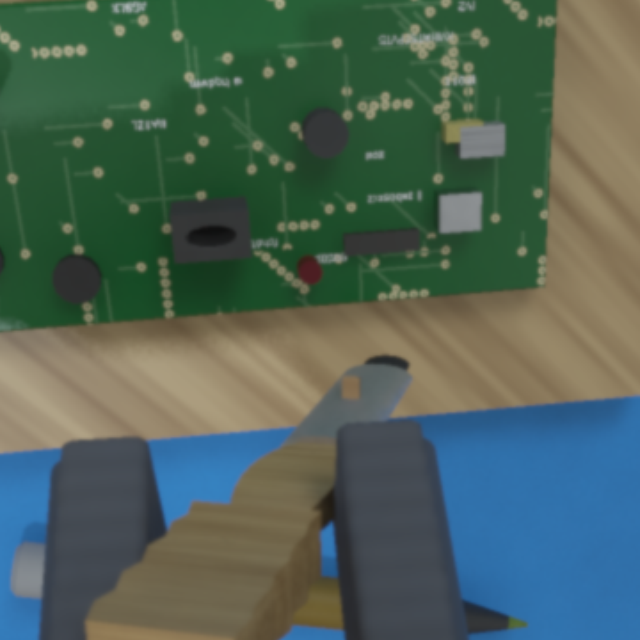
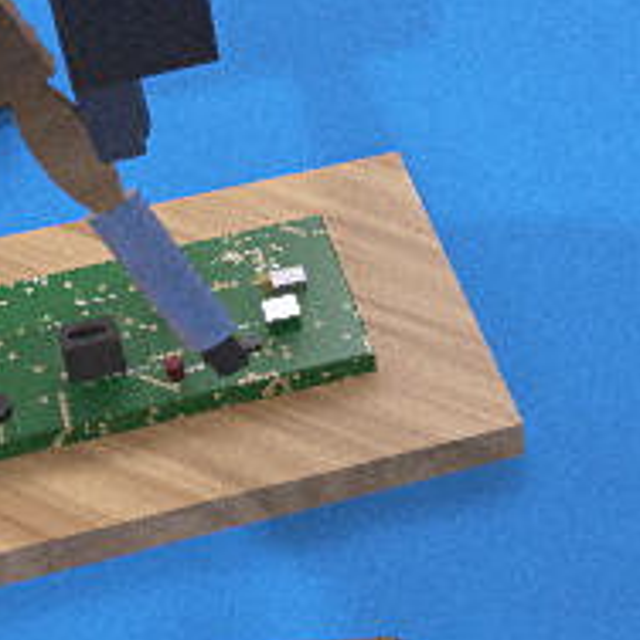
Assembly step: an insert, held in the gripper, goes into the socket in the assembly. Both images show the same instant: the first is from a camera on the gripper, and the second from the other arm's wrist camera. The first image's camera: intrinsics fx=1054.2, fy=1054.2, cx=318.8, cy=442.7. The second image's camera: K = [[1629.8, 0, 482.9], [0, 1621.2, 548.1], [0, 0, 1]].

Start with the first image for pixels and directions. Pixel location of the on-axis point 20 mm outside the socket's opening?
(214, 280)

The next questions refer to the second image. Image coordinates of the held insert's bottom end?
(235, 368)

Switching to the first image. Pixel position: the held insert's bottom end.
(388, 363)

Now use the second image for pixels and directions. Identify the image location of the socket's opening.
(86, 332)

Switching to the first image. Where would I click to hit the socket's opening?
(211, 236)

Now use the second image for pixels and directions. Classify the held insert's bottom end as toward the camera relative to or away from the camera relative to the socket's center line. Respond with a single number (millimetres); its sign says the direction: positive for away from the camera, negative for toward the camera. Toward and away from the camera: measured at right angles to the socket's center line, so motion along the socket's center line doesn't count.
-19

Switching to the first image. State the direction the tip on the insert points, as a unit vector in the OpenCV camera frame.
[0.25, -0.32, 0.91]

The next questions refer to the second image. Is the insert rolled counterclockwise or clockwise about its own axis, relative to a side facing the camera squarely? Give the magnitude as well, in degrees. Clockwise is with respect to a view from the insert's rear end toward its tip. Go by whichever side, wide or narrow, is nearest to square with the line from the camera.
Hard to tell from this view: somewhere between 24.0° clockwise and 11.0° counterclockwise. I'd look again from closer, or from another side.

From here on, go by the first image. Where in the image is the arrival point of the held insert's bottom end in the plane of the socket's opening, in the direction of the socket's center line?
(386, 360)

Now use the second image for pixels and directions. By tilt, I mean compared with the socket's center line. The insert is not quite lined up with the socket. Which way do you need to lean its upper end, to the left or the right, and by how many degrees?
To the right, 20.3°

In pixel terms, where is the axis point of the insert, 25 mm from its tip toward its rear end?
(155, 263)

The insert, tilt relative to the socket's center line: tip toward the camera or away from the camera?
Toward

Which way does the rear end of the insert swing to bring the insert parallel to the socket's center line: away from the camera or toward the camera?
Toward

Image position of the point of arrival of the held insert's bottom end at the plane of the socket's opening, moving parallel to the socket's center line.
(236, 374)

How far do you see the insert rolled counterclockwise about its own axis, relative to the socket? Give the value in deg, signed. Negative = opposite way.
-1.6

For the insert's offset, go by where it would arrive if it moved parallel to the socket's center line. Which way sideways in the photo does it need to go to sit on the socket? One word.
left

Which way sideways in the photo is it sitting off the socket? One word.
right

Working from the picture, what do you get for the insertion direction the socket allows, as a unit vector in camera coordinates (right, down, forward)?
[0.04, 0.65, 0.76]

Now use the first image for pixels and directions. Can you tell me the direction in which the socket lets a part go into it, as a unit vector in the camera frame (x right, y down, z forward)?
[-0.11, -0.43, 0.90]

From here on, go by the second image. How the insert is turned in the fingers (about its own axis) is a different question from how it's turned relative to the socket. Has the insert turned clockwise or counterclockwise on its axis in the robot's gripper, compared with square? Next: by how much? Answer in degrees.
Clockwise, 1.5°
